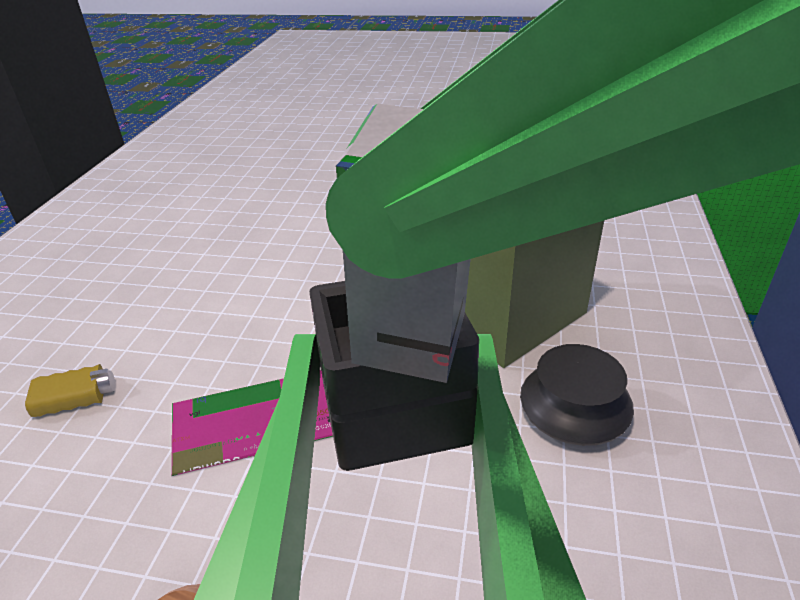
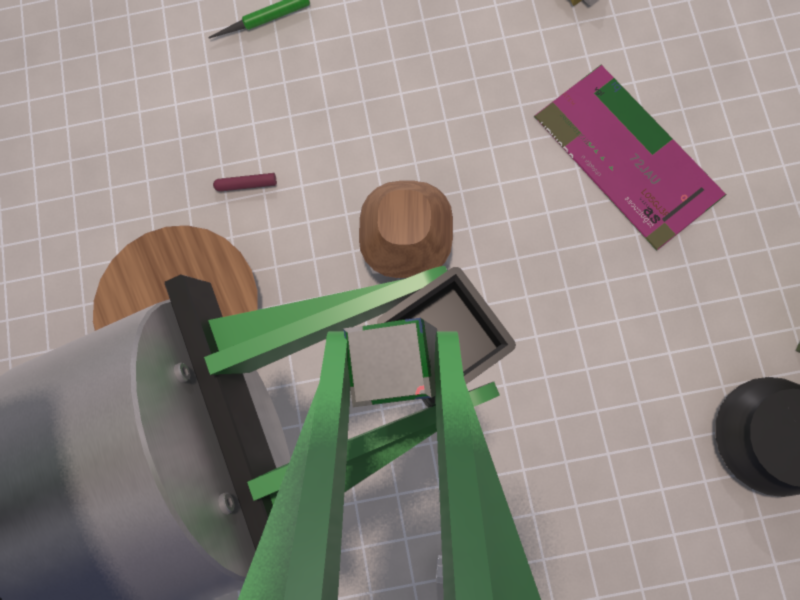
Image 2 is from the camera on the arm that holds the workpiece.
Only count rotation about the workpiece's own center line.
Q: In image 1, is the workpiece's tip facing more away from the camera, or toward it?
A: Away
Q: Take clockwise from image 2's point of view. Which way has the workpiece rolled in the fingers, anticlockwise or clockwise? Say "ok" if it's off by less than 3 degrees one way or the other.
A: Anticlockwise
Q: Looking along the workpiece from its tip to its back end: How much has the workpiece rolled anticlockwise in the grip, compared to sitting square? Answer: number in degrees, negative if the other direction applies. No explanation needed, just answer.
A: -8
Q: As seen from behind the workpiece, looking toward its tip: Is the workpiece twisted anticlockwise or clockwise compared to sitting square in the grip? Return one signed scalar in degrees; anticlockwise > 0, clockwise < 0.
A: 8
